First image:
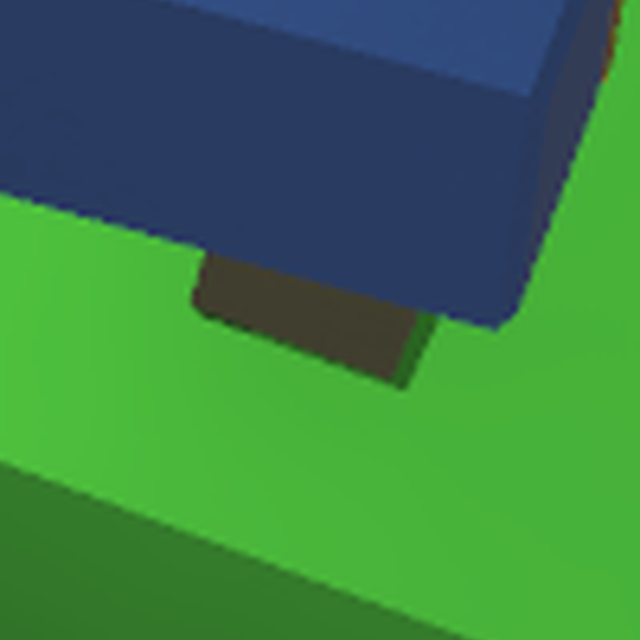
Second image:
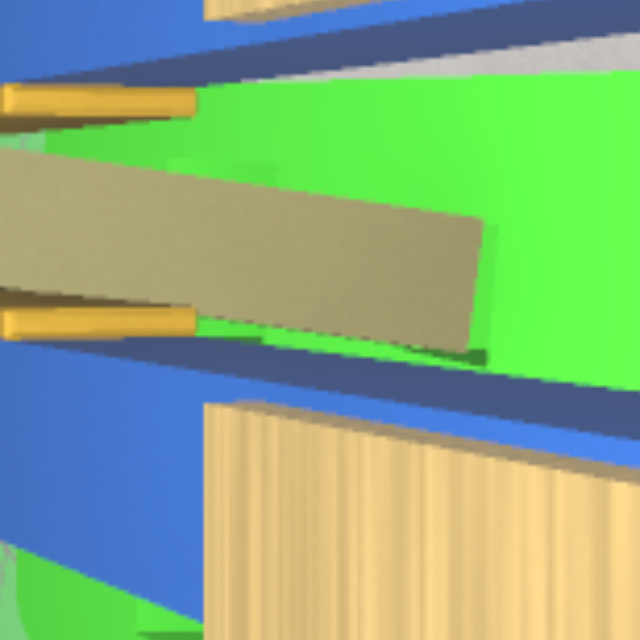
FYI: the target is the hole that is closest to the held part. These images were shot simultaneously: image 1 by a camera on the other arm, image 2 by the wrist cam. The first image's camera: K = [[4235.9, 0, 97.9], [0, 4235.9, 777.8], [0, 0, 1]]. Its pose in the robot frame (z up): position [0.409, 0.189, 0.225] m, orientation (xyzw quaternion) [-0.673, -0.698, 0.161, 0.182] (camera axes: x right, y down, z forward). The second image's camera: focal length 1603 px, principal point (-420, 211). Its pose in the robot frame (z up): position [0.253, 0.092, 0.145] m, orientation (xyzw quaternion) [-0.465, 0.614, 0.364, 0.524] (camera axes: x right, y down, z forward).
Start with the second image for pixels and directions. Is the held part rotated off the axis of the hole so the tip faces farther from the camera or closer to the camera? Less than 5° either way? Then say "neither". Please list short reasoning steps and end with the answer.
If it were straight, the held part would be seen about 51° from end-on
It's seen about 58° from end-on
Its back end leans 58 - 51 = 7° farther from the camera, so its tip points closer to the camera
Answer: closer
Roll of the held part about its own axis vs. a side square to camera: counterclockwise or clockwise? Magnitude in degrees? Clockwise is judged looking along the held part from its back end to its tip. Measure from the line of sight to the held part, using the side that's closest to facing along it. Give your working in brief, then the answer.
Across its tip, its midline runs from (426, 348) to (443, 219)
Square to the camera, that would run from (424, 348) to (445, 219)
So it's rolled about 3° counterclockwise
Answer: 3° counterclockwise
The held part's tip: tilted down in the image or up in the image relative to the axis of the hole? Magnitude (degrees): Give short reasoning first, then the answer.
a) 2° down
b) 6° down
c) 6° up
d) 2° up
Tip at (434, 283)
30 mm back along its center line: (82, 232)
If it were straight, that would be at (98, 271)
The difference has a component of 39.1 px up in the image
At about 12.54 px/mm, that's 39.1 / 12.54 = 3.1 mm
Its back end leans asin(3.1 / 30) = 6° that way, so its tip points down in the image
Answer: b
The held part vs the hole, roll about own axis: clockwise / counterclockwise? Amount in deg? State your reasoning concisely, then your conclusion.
Across its tip, its midline runs from (426, 348) to (443, 219)
Matched to the hole, that would run from (424, 348) to (445, 219)
So it's rolled about 4° counterclockwise
Answer: 4° counterclockwise
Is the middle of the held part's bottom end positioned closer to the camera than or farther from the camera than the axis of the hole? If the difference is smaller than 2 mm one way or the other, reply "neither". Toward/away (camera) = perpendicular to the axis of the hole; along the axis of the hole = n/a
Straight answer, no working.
neither
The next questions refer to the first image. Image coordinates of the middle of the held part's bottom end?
(324, 253)
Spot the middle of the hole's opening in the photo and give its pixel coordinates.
(340, 266)
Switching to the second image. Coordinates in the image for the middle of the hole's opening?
(441, 289)
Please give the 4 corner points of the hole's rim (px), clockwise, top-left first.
(399, 216), (498, 225), (486, 368), (389, 347)
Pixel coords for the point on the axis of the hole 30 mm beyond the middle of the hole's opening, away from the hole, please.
(108, 277)
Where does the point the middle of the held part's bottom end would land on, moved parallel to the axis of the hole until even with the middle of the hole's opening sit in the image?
(449, 284)
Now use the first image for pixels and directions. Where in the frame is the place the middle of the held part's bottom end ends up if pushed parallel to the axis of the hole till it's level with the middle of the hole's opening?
(322, 268)
